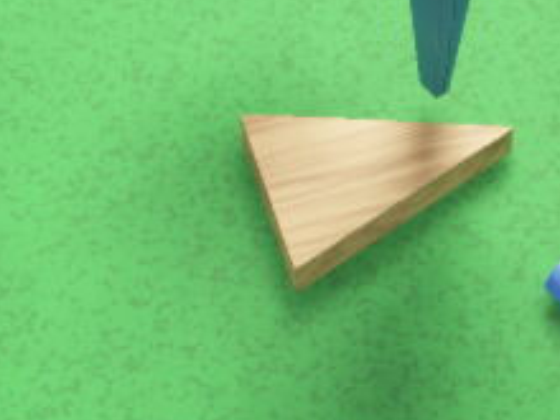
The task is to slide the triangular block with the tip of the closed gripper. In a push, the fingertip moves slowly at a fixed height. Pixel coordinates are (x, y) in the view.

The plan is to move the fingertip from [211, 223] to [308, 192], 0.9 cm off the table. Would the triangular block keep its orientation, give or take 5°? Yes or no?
Yes

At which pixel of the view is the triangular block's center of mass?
[350, 180]
